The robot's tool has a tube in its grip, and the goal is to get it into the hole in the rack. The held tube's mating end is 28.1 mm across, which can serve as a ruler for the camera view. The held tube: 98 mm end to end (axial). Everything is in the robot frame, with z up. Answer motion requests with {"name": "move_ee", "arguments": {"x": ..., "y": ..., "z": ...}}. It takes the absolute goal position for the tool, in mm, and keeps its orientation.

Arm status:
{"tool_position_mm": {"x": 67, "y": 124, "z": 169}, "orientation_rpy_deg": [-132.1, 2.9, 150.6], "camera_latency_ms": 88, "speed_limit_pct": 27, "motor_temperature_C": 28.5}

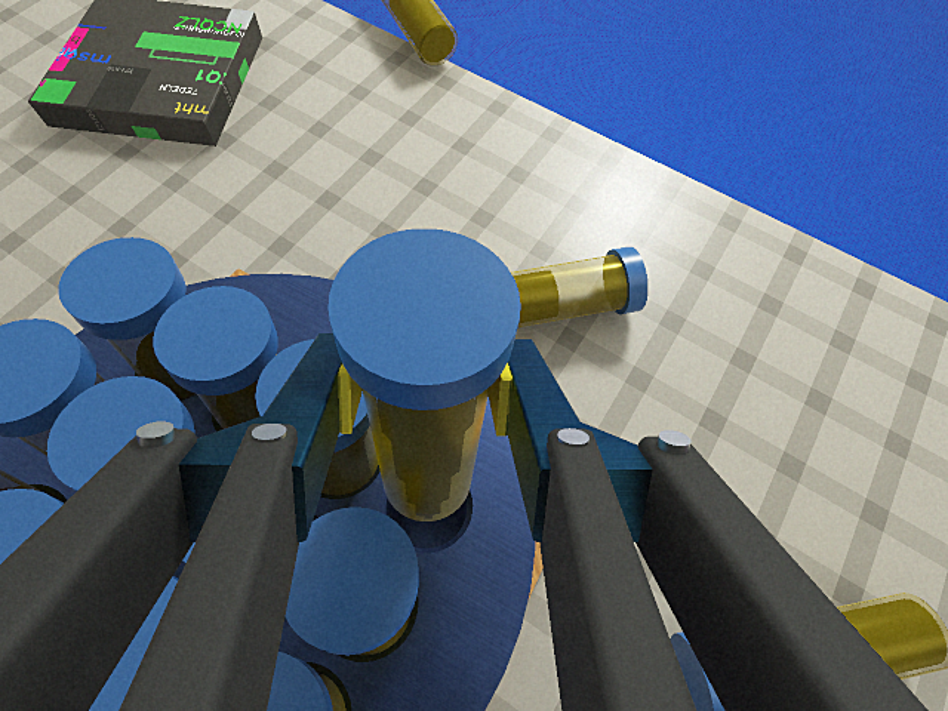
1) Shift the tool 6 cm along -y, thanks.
{"name": "move_ee", "arguments": {"x": 67, "y": 64, "z": 169}}
